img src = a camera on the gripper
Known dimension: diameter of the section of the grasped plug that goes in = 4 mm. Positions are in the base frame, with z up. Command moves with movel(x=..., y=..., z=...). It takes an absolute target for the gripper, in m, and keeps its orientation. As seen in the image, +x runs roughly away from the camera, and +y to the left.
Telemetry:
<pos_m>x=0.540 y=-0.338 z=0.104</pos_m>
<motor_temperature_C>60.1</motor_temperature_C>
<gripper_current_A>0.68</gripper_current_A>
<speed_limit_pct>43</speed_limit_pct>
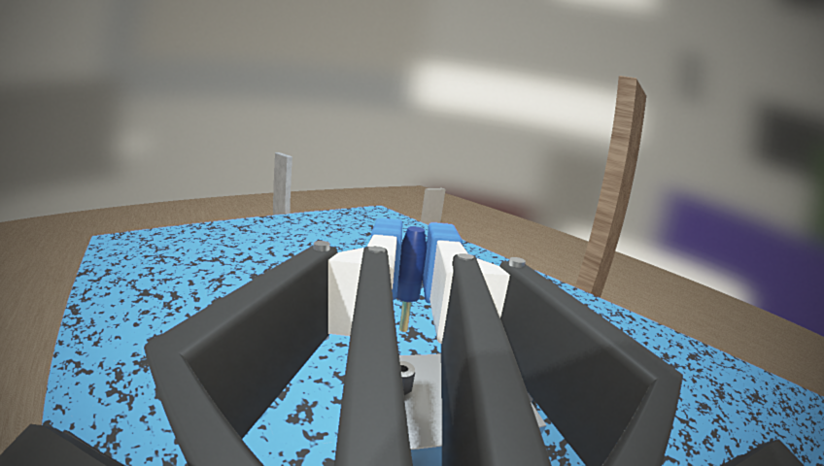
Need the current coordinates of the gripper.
x=0.540 y=-0.338 z=0.104
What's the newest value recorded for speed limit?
43%
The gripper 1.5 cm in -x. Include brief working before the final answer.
Now at x=0.540 y=-0.338 z=0.104
Move by x=-0.015 y=0.000 z=0.000
x: 0.540 - 0.015 = 0.525
y: -0.338 + 0.000 = -0.338
z: 0.104 + 0.000 = 0.104
Answer: movel(x=0.525, y=-0.338, z=0.104)
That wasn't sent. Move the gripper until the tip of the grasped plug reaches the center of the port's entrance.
movel(x=0.525, y=-0.340, z=0.094)
